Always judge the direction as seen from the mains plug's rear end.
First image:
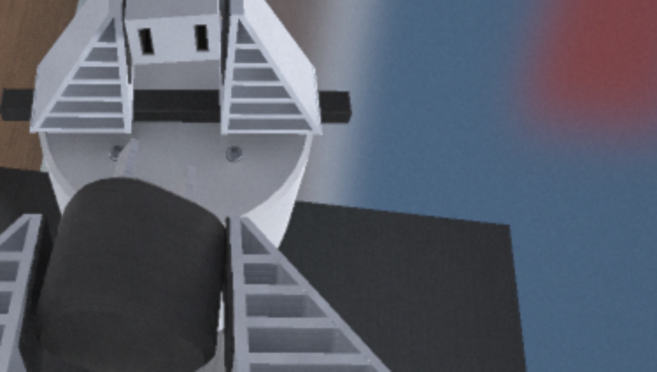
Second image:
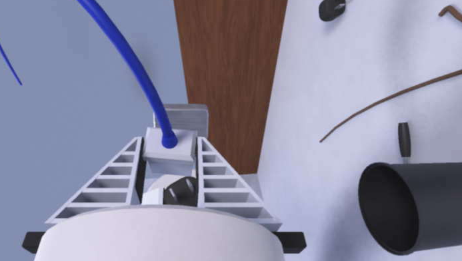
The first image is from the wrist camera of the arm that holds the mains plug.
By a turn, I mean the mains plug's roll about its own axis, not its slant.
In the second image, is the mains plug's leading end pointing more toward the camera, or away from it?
Toward

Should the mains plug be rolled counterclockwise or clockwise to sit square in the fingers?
Counterclockwise
